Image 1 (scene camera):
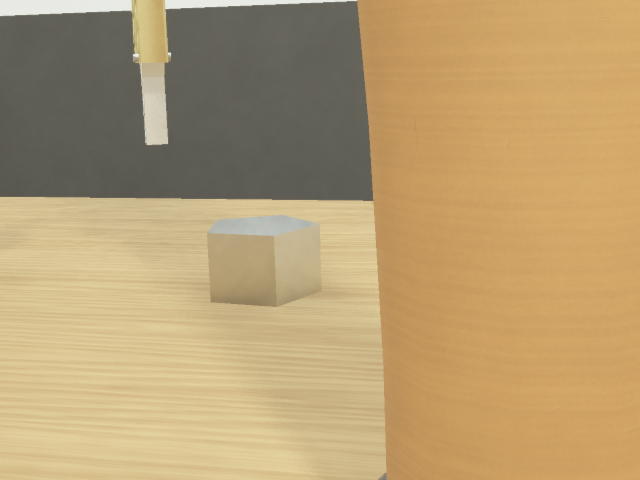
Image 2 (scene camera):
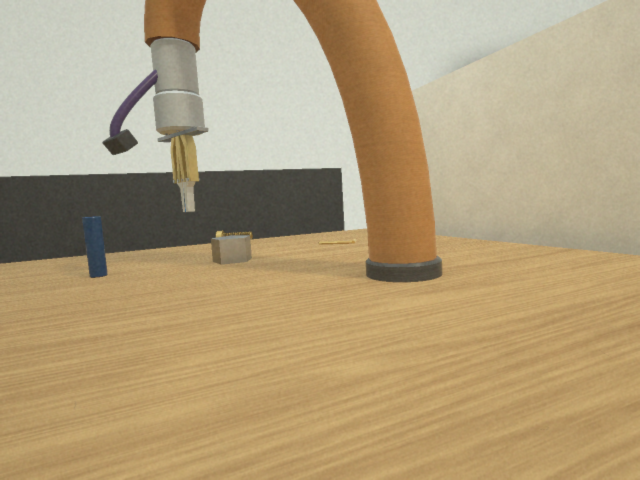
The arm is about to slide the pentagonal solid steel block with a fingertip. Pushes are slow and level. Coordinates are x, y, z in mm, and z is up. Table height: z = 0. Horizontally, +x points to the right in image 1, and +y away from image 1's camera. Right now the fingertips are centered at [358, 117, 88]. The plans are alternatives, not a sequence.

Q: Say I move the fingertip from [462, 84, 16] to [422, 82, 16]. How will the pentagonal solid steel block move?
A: It slides, and turns clockwise by about 25° (seen from above).

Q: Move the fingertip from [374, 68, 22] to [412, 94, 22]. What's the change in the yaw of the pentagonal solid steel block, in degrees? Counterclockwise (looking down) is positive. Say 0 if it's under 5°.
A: 0

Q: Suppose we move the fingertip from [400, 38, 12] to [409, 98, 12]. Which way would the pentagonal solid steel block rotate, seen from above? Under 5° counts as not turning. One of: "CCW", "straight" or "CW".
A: CW

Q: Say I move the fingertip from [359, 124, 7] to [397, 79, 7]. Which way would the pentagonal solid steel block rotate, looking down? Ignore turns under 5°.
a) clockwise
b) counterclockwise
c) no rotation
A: b

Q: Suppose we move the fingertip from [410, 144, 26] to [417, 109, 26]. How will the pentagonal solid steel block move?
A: It slides along with almost no turn.

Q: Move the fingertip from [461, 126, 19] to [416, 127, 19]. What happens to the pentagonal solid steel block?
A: It slides, and turns counterclockwise by about 35° (seen from above).
